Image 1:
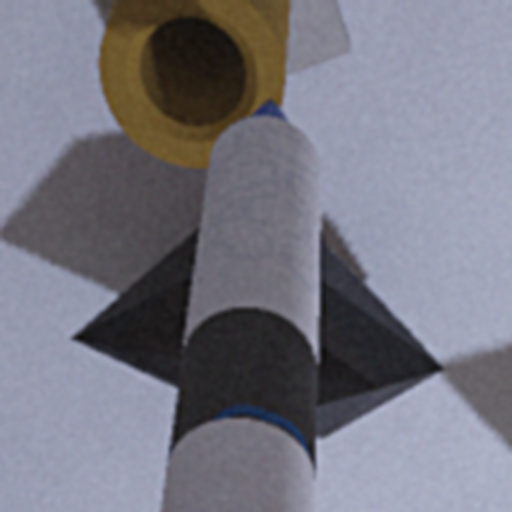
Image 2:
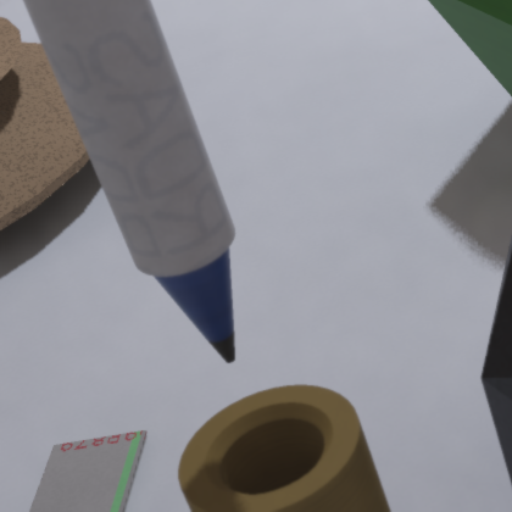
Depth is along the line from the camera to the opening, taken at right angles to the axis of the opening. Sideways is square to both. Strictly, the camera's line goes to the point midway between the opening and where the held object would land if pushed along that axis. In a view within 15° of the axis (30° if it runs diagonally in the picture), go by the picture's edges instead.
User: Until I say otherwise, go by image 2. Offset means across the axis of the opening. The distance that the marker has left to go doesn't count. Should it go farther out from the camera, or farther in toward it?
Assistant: Farther in toward the camera, 11.8 mm.
